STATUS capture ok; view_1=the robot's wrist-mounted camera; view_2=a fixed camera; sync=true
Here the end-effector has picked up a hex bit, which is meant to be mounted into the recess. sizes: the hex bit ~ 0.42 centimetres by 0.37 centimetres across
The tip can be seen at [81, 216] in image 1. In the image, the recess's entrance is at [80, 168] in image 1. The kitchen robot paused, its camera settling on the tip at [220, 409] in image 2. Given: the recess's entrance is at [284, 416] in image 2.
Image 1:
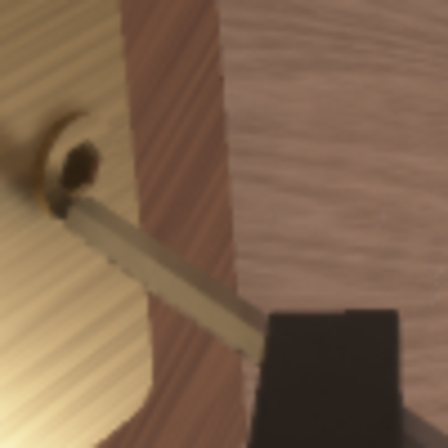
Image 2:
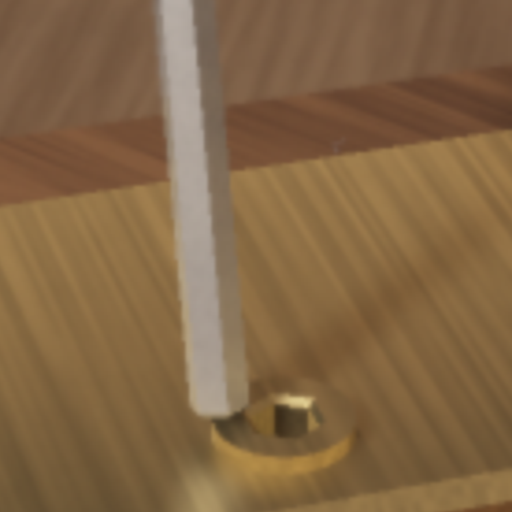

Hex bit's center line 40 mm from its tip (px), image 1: [360, 408]
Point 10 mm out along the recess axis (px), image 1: [164, 197]
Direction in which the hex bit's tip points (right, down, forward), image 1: [-0.63, -0.35, 0.69]
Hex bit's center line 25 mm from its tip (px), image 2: [188, 58]
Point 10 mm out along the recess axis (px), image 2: [284, 293]
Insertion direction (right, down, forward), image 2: [-0.02, 0.89, 0.46]
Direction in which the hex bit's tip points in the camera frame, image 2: [0.07, 0.97, 0.22]
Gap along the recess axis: 1 mm
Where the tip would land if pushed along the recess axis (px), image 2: [220, 416]
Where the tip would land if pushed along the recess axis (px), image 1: [76, 214]

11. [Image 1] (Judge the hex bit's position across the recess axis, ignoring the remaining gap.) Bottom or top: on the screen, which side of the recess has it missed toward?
bottom

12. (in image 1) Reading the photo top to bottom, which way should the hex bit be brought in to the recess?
Toward the top

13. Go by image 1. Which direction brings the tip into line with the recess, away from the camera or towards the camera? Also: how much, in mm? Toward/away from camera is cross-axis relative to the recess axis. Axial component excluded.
Towards, 2 mm

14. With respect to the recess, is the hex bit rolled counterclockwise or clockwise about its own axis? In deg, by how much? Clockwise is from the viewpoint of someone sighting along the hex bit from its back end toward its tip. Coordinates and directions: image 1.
0°

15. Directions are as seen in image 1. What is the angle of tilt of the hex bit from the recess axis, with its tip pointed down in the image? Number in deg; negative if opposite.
-10

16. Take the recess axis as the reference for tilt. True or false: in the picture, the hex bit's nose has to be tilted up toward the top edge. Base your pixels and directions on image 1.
False

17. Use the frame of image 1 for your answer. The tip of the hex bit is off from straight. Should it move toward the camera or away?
toward

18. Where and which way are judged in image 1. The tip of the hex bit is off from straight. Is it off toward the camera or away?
away
